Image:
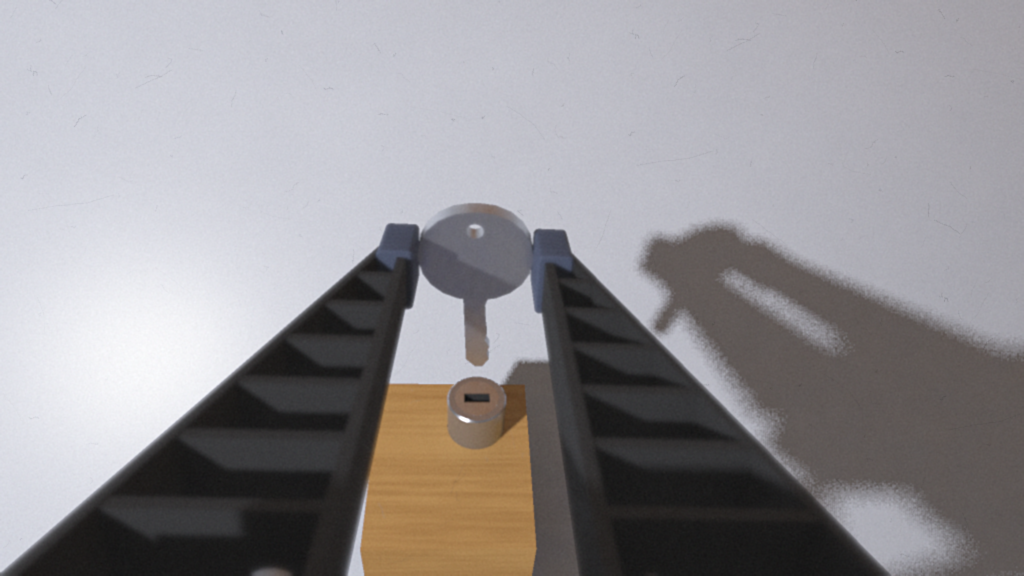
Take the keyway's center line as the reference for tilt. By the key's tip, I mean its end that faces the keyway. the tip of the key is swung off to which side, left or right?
right

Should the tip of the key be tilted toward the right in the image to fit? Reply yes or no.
no

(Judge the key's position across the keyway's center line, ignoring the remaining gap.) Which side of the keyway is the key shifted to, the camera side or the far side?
The camera side, 3.1 mm.

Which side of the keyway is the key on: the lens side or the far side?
the lens side

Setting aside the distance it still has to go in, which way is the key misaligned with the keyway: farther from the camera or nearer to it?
Nearer
